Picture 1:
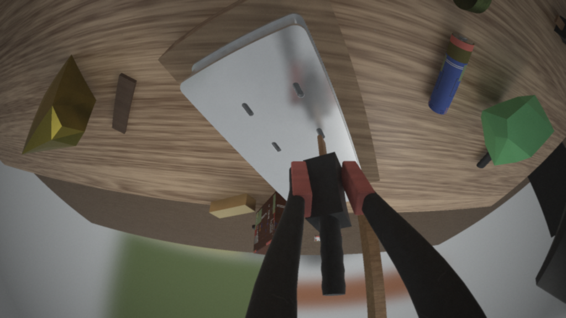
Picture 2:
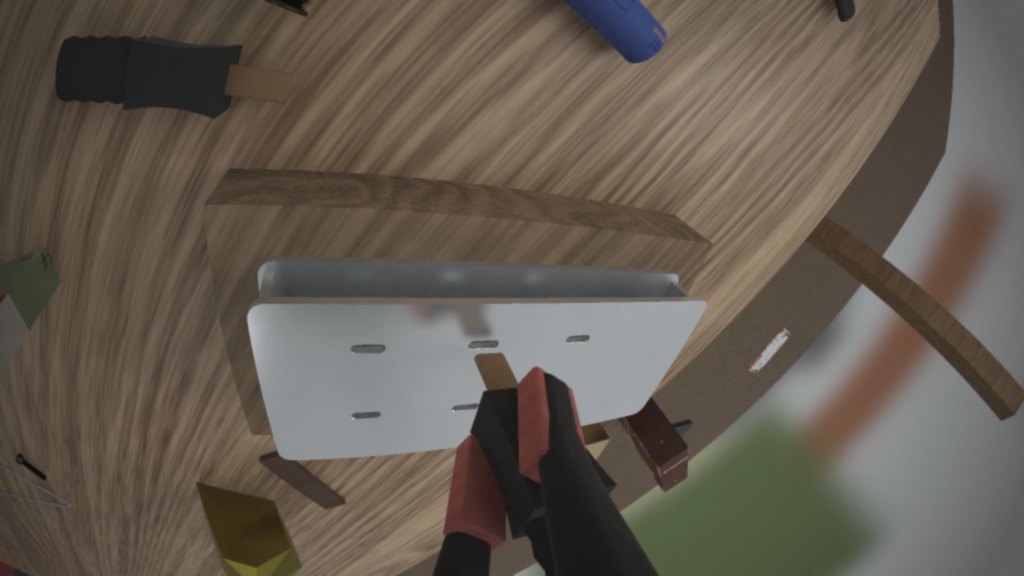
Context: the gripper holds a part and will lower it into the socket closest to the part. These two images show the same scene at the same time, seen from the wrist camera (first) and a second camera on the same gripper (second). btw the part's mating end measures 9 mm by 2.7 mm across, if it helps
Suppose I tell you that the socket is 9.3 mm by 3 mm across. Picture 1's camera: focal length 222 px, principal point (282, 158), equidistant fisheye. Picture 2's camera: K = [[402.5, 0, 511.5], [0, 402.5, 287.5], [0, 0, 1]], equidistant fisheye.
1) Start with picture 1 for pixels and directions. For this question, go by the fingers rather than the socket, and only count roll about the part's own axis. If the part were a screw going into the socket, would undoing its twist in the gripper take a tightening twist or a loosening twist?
It would take a tightening twist of 25 degrees.

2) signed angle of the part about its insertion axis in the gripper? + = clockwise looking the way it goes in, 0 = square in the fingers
-25°

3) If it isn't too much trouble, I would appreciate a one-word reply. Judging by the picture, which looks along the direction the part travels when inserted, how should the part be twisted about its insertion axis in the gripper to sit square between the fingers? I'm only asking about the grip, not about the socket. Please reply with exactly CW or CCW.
CW
